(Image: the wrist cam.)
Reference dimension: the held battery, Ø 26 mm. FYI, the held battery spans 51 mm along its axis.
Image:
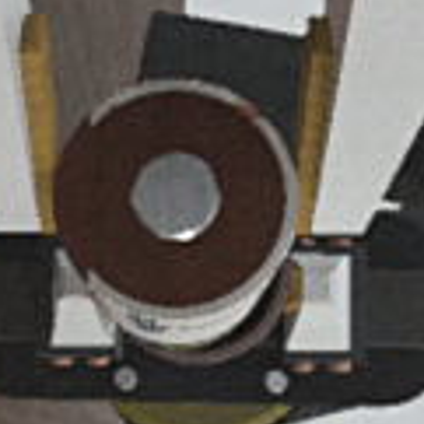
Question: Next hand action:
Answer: Swing the held battery's tail end 3° toward the bottom of the picture, pivoting on its tip. Shift the held battery 3 mm to the right. Then guide it straight in.

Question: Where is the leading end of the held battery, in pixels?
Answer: (177, 261)

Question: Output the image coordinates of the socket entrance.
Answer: (196, 266)

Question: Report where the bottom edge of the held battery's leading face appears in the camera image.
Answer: (176, 349)

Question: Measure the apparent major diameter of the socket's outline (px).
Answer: 170 px

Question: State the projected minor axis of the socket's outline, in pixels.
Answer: 168 px

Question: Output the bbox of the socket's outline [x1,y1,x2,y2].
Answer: [112, 183, 280, 351]

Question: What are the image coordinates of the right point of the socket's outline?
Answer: (281, 266)

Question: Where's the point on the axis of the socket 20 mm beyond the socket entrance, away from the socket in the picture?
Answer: (194, 255)

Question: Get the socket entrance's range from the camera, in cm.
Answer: 18.4 cm

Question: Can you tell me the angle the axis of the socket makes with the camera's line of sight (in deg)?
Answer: 5°

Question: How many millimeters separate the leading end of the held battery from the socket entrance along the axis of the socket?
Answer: Hard to tell when looking along the axis: roughly 6 to 25 mm. A look from the side would help.

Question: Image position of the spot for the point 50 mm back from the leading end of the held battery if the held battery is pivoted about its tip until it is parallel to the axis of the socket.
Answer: (161, 218)

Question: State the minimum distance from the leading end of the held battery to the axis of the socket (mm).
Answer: 3 mm
